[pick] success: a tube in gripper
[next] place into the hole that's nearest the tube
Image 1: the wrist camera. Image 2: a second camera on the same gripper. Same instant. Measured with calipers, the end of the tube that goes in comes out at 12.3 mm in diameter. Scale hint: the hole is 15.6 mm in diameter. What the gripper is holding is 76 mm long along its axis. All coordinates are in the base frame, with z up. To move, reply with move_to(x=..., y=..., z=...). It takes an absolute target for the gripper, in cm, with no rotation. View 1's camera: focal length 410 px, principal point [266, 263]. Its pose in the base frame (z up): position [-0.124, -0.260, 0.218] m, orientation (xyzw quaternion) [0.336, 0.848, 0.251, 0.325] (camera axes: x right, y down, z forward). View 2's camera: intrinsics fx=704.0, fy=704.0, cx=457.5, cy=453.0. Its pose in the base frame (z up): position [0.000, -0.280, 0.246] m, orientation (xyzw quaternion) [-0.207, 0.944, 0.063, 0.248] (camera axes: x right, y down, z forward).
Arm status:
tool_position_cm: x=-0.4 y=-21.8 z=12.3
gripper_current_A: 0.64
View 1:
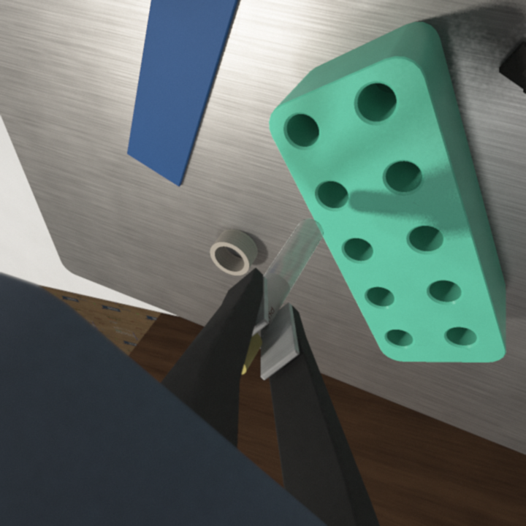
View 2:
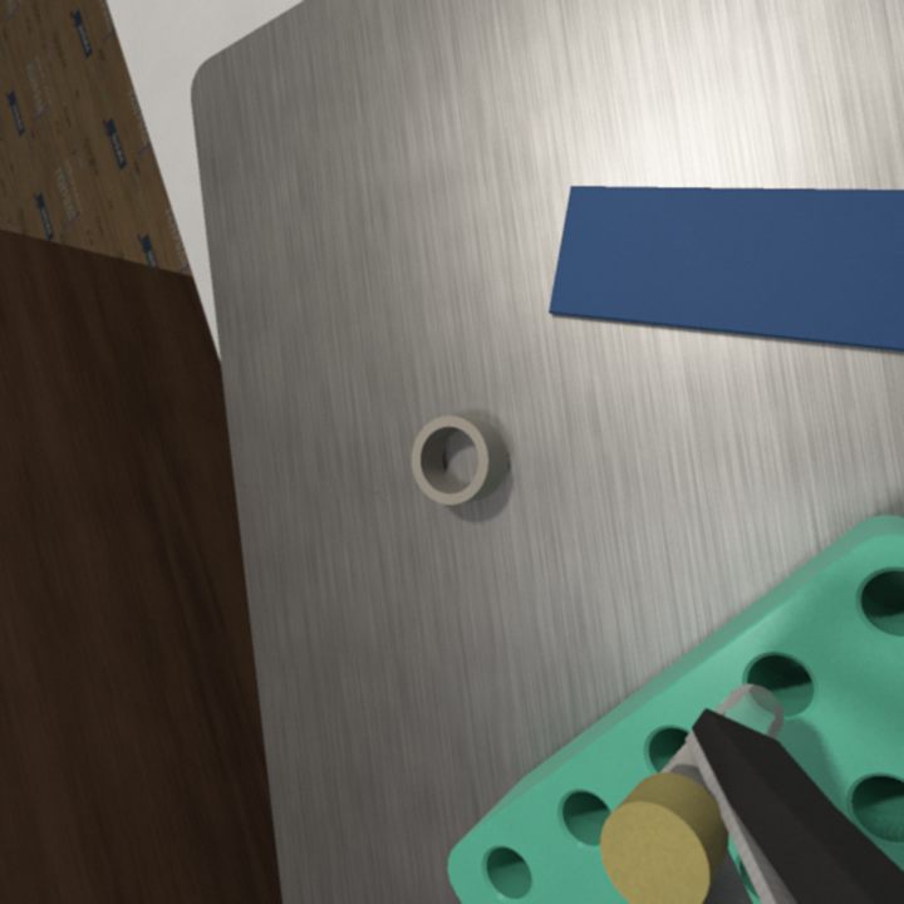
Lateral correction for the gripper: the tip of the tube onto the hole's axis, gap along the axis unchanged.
move_to(x=-0.7, y=-21.8, z=12.3)

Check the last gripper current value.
0.64 A

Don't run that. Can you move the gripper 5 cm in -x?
move_to(x=-5.4, y=-21.8, z=12.3)
